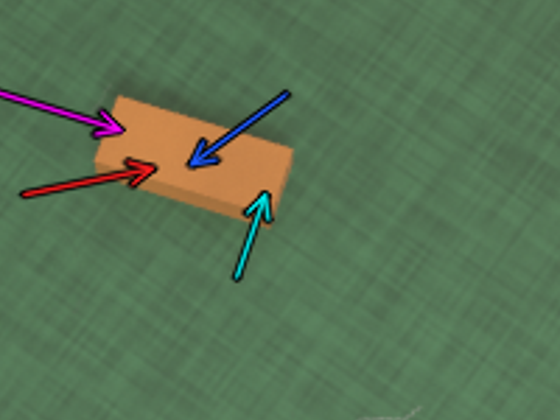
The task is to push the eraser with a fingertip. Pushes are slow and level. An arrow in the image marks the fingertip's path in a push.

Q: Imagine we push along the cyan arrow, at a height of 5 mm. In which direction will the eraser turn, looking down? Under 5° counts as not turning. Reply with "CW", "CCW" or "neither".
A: CCW
